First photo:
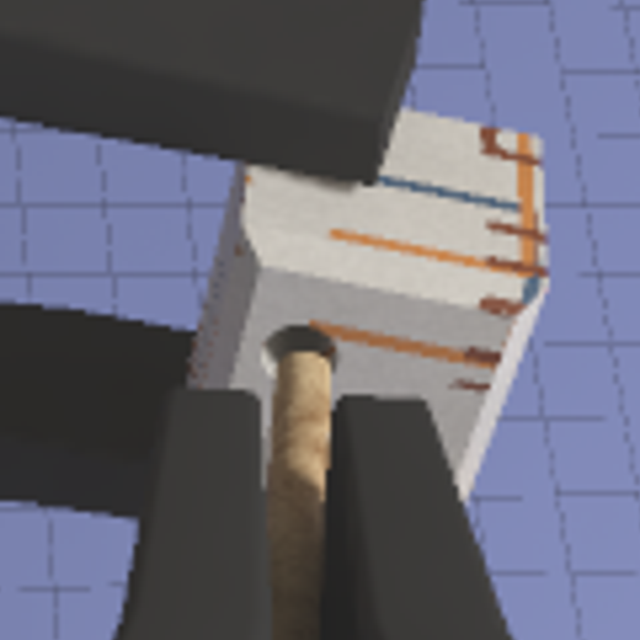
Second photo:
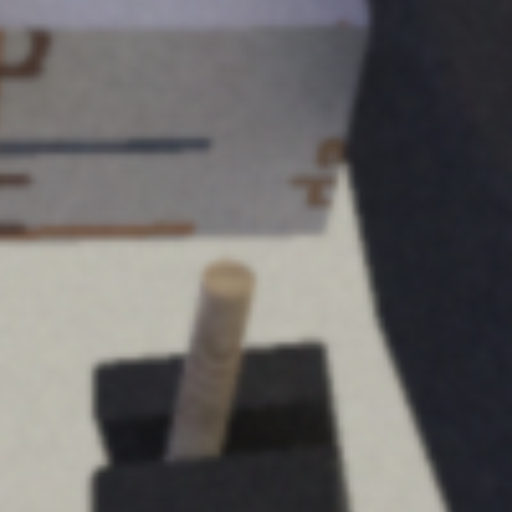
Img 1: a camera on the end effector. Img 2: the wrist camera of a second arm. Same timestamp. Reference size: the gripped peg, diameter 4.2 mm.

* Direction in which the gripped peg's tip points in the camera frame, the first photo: [0.07, -0.76, 0.64]
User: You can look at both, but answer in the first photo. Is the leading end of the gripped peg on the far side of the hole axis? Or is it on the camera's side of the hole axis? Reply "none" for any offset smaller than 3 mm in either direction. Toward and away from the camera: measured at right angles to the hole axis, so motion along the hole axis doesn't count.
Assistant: Camera's side
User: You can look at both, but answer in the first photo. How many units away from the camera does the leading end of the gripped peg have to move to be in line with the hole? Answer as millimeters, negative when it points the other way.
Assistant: 5.2
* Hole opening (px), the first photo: [299, 356]
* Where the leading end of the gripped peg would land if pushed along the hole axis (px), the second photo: [246, 198]
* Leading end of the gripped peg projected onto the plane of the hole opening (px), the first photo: [307, 301]
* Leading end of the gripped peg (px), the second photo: [229, 278]
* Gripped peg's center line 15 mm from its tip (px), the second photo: [203, 406]
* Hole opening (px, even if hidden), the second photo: [175, 194]
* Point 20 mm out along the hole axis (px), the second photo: [144, 374]
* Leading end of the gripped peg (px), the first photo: [303, 374]
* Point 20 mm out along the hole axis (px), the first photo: [288, 534]
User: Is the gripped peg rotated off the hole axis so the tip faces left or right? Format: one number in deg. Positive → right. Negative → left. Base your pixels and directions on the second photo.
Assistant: 0
